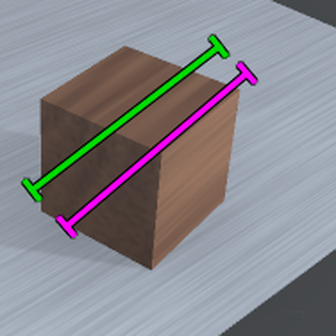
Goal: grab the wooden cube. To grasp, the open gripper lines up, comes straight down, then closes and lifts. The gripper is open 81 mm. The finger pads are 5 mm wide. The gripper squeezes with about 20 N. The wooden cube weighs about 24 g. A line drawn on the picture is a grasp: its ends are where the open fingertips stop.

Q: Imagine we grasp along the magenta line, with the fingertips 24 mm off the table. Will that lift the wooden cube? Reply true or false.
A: true
